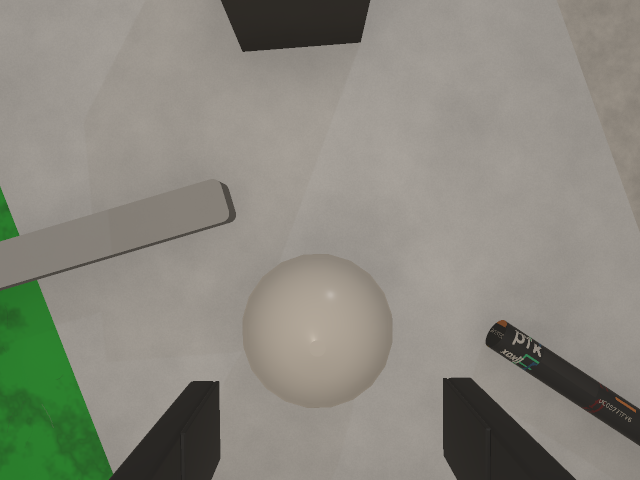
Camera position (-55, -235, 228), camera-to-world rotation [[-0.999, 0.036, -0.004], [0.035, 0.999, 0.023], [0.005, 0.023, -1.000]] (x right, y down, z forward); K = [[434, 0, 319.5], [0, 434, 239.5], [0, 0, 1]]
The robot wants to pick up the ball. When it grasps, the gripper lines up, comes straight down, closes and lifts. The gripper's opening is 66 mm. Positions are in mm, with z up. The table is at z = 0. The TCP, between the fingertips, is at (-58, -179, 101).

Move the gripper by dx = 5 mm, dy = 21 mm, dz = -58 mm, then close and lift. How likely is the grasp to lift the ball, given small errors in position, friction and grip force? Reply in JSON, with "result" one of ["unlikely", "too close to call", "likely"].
{"result": "too close to call"}
